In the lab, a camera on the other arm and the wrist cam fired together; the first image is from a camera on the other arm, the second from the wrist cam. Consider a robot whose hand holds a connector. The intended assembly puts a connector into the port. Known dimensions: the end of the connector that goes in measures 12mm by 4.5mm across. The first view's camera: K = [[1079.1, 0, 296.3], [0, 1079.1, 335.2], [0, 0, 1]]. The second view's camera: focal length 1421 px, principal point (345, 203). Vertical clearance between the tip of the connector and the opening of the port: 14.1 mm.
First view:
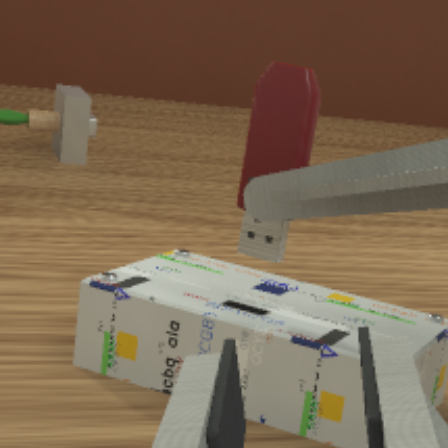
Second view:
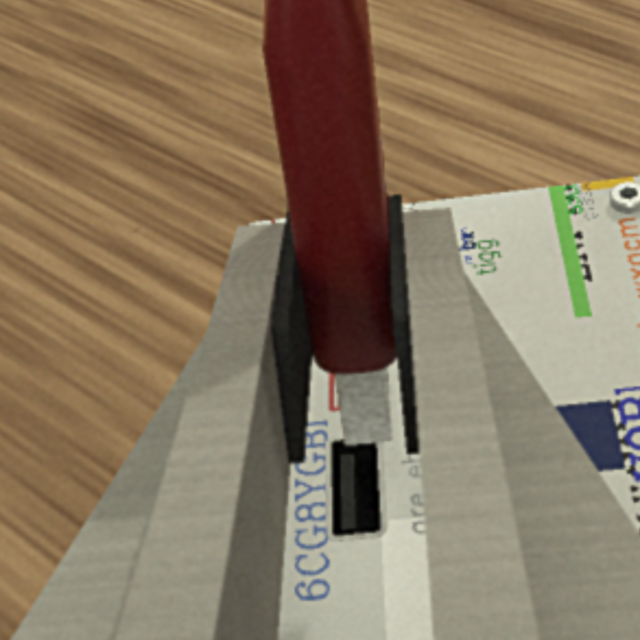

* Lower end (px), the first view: (260, 256)
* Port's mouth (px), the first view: (245, 308)
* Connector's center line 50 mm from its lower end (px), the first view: (292, 68)
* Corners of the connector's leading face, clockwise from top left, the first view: (236, 252), (243, 250), (283, 261), (276, 263)
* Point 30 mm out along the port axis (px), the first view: (260, 199)
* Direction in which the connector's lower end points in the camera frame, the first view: [-0.17, 0.95, 0.28]
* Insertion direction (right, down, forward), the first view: [-0.15, 0.94, 0.31]
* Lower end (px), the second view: (366, 395)
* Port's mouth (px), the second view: (355, 485)
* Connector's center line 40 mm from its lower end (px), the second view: (321, 52)
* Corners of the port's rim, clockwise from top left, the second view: (330, 441), (376, 436), (381, 532), (332, 537)
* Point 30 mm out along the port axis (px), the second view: (310, 272)
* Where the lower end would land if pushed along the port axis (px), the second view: (384, 488)
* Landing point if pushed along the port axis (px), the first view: (253, 306)
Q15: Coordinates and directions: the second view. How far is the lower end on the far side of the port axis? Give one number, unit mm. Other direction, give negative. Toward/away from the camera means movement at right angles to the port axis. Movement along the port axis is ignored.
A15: -1.2
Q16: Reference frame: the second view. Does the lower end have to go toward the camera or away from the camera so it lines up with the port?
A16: Away
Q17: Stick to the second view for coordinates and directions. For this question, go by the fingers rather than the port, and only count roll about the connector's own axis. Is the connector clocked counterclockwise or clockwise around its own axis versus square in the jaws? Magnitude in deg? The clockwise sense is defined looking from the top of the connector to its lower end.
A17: 0.0°
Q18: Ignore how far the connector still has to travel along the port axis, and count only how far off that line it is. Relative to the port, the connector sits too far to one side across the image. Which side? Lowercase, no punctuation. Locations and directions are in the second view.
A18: right
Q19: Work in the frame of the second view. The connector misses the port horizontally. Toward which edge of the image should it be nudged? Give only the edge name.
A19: left
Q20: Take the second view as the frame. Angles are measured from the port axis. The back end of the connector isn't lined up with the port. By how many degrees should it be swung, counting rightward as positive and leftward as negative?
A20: -2.1°
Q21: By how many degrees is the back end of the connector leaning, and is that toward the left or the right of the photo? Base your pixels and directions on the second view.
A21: 2.1°, toward the right.
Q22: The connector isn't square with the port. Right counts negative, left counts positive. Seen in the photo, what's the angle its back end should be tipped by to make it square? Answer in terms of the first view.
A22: 1.7°
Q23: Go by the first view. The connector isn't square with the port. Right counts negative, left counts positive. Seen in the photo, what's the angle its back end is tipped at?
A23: -1.7°
